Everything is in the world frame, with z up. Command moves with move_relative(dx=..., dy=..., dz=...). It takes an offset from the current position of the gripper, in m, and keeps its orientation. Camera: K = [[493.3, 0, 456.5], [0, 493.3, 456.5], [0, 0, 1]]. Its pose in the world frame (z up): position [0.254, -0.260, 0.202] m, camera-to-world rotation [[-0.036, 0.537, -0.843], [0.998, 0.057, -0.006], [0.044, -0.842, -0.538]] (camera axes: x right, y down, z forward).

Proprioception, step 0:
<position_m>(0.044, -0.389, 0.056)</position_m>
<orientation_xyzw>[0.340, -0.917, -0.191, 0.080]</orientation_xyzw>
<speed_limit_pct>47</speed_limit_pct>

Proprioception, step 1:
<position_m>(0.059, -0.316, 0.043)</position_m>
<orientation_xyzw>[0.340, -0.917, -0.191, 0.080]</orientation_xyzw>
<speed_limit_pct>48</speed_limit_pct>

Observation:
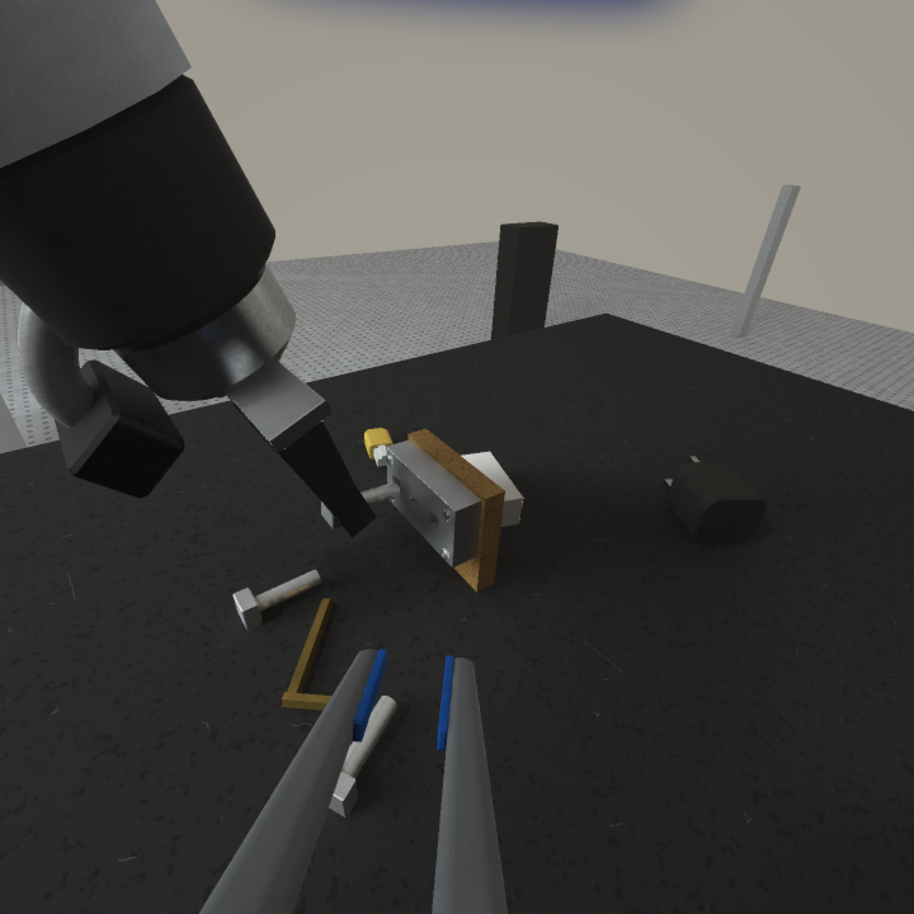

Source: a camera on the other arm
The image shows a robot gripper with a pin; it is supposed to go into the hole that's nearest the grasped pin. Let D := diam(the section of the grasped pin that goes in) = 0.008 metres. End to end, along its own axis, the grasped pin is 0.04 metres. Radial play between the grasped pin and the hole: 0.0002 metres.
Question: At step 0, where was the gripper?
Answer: (0.044, -0.389, 0.056)
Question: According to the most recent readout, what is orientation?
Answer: [0.340, -0.917, -0.191, 0.080]
